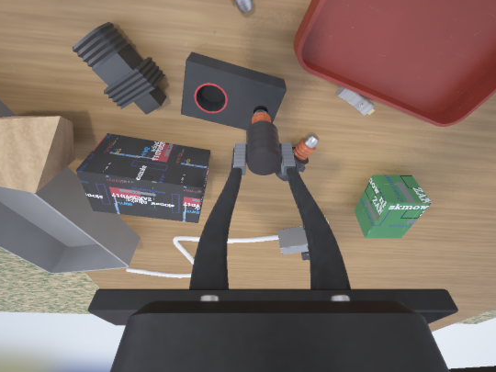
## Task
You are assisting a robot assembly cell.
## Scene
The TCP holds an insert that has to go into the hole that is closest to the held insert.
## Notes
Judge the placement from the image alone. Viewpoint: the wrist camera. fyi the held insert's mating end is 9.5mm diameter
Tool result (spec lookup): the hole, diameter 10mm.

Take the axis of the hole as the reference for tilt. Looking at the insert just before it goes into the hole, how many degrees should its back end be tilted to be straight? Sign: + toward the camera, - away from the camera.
+3°
